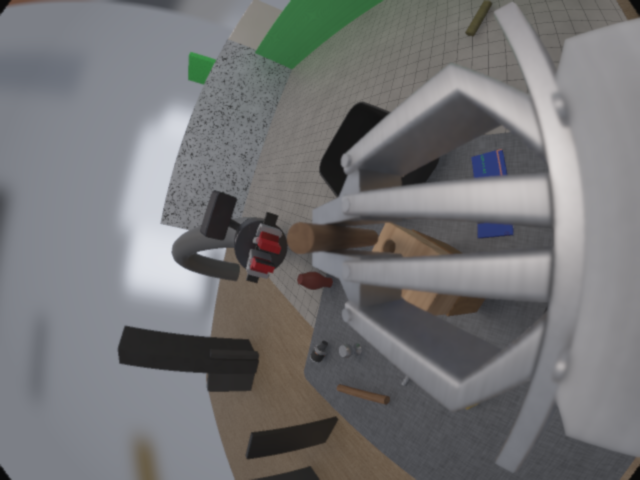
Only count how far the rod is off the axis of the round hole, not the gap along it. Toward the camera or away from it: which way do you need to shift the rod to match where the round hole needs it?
Toward

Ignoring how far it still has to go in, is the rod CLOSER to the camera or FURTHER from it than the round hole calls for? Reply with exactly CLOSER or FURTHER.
FURTHER

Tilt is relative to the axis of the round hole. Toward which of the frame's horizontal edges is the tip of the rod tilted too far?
Toward the top edge

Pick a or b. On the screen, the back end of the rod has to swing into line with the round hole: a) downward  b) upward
b

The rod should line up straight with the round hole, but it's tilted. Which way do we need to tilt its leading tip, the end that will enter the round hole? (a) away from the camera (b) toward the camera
b

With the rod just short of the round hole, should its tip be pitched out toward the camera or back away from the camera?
Out toward the camera

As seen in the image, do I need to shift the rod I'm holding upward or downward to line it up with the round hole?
downward
